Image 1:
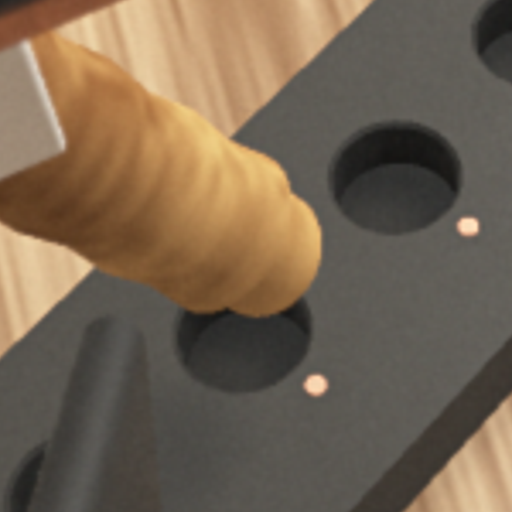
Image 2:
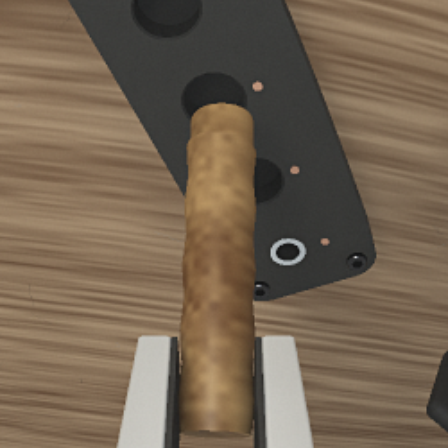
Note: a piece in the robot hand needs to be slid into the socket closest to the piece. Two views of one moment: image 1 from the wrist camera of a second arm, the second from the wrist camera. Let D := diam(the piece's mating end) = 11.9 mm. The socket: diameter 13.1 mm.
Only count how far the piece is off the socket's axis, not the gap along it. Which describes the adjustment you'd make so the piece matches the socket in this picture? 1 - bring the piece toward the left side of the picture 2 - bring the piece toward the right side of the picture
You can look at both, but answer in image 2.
1

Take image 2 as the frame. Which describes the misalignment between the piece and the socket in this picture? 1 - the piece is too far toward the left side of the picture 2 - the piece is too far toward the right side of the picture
2

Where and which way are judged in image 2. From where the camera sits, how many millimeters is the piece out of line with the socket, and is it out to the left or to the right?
2 mm, to the right

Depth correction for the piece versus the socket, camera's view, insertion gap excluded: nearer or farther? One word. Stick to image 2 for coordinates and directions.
farther

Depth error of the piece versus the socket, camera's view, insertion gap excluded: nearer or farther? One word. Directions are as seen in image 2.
nearer

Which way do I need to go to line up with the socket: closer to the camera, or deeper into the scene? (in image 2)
Deeper into the scene.

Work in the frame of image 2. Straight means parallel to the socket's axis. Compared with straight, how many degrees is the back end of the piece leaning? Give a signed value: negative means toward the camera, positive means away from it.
+28°

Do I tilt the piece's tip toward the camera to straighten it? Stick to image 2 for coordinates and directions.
No.

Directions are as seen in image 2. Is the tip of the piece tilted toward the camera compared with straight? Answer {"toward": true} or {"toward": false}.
{"toward": true}
